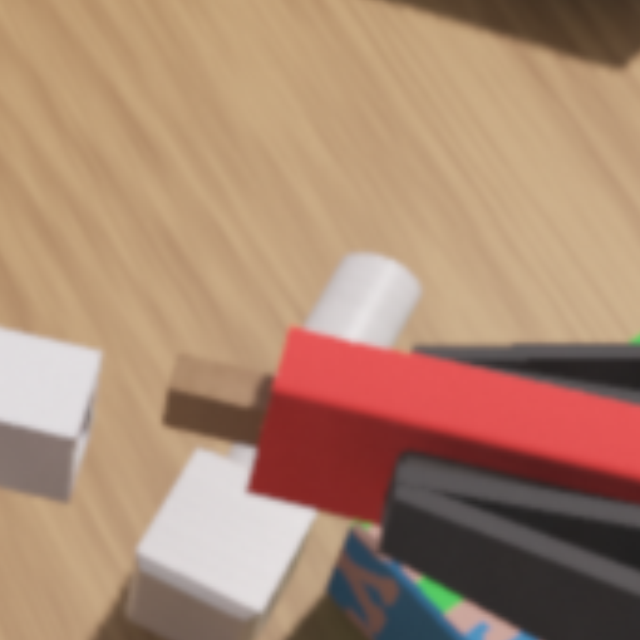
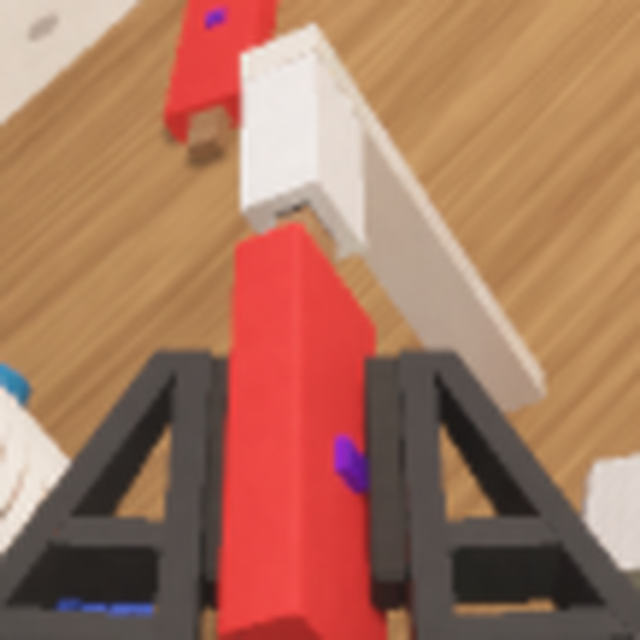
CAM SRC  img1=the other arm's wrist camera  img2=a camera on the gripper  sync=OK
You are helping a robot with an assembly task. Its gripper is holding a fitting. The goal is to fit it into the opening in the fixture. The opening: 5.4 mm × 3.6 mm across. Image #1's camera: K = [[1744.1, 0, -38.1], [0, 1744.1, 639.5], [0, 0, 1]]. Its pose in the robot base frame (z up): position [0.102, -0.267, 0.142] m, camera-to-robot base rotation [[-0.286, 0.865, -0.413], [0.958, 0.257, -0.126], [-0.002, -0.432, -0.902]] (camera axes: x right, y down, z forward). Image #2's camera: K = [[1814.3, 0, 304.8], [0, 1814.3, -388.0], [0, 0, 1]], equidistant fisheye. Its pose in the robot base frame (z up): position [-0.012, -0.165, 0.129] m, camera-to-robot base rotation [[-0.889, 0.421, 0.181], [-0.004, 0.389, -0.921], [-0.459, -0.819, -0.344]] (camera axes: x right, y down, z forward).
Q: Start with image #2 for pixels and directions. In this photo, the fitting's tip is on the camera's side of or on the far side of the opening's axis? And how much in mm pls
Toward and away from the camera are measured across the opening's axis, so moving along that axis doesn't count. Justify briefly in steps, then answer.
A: Image #2: tip at (306, 231), opening at (303, 229)
Image #1: tip at (169, 389), opening at (84, 430)
Let g be the gap along the axis, d the offset away from image #2's camera, and s the offset to the right in image #2
s ≈ 0.3 mm
In image #2 it looks 0.1 mm out along the axis: 0.67 g + 0.74 d = 0.1
In image #1 it looks 5.0 mm out along the axis: 1.0 g + 0.04 d + 0.07 s = 5.0
Solving: g = 5.2 mm, d = -4.5 mm
Answer: Camera's side, 4.5 mm
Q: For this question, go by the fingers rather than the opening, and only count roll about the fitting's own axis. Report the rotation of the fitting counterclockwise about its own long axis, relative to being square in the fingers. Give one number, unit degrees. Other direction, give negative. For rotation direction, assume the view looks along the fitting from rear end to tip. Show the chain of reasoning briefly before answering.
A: Across its tip, its midline runs from (290, 237) to (323, 224)
Square in the fingers, that would run from (287, 231) to (325, 231)
So it's rolled about 27° counterclockwise
Answer: 27
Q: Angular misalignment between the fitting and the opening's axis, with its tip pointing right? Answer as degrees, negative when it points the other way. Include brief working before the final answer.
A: Tip at (306, 231)
30 mm back along its center line: (306, 524)
If it were straight, that would be at (310, 523)
The difference has a component of 3.2 px left
At about 15.08 px/mm, that's 3.2 / 15.08 = 0.2 mm
Its rear end leans asin(0.2 / 30) = 0° that way
Answer: 0
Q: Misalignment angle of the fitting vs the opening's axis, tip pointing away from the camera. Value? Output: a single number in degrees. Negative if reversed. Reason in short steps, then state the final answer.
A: If it were straight, the fitting would be seen about 42° from end-on
It's seen about 42° from end-on
Its rear end leans 42 - 42 = 0°
Answer: 0
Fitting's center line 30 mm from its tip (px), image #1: (609, 495)
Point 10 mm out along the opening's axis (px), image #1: (223, 463)
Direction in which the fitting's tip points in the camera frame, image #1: [-0.96, -0.25, 0.12]
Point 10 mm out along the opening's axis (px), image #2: (304, 313)
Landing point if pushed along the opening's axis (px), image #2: (306, 189)
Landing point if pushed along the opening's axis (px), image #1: (96, 372)
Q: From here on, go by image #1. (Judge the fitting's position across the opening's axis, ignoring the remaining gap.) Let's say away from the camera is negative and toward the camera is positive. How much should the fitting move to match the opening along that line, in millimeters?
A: -2.0 mm
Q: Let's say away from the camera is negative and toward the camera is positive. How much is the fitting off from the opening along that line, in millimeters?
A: +2.0 mm
